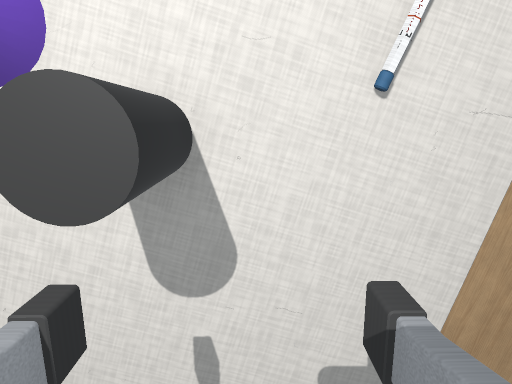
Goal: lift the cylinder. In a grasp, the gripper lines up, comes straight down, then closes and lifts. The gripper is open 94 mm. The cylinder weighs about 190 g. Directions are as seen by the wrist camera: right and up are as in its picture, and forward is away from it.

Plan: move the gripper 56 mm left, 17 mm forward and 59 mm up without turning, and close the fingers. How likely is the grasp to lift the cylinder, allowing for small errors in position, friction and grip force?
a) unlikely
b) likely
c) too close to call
b
